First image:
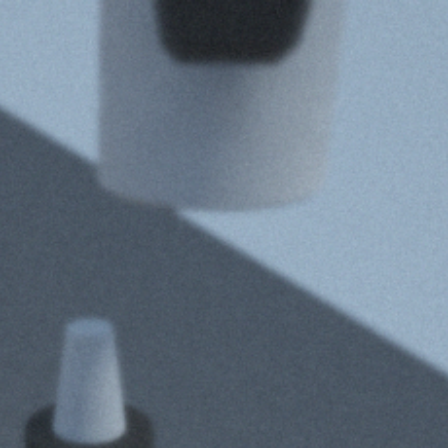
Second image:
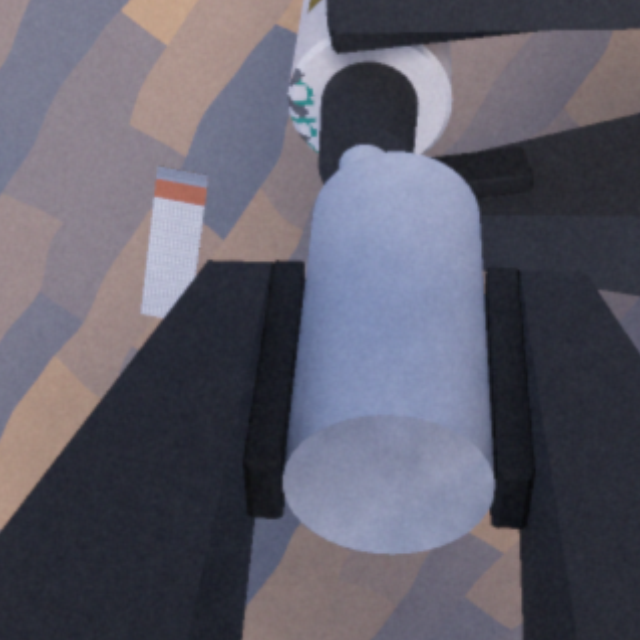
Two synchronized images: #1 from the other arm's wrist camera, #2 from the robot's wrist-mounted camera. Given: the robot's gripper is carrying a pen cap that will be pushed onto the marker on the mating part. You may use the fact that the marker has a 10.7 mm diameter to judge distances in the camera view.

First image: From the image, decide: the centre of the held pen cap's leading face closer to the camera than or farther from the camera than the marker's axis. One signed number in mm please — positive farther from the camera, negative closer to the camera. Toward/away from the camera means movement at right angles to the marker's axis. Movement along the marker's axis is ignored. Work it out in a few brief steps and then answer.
The first image: leading end at (210, 180), marker at (89, 327)
The second image: leading end at (396, 220), marker at (362, 213)
Let g be the gap along the axis, d the offset away from the first image's camera, and s the offset to the right in the first image
s ≈ 7.7 mm
In the first image it looks 9.1 mm out along the axis: 0.93 g + 0.37 d - 0.02 s = 9.1
In the second image it looks 2.9 mm across the axis (right is positive): -1.0 d - 0.06 s = 2.9
Solving: g = 11.3 mm, d = -3.4 mm
=> -3.4
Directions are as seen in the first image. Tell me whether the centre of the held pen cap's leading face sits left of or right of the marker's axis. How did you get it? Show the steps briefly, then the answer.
Leading end at (210, 180), marker at (89, 327)
Gap along the axis ≈ 11.2 mm
Pushed straight on, it lands at (199, 348)
Its miss has a component of 110.2 px right
Scale that way ≈ 14.4 px/mm
Offset = 110.2 / 14.4 = 7.7 mm
=> Right
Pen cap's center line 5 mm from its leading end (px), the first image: (215, 95)
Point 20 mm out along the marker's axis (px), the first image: (92, 18)
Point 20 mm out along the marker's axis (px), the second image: (352, 355)
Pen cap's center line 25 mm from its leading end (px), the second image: (389, 435)
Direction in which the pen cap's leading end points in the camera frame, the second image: [0.05, -0.68, 0.73]
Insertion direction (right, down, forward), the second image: [0.05, -0.68, 0.73]
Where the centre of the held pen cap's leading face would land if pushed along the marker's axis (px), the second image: (398, 147)
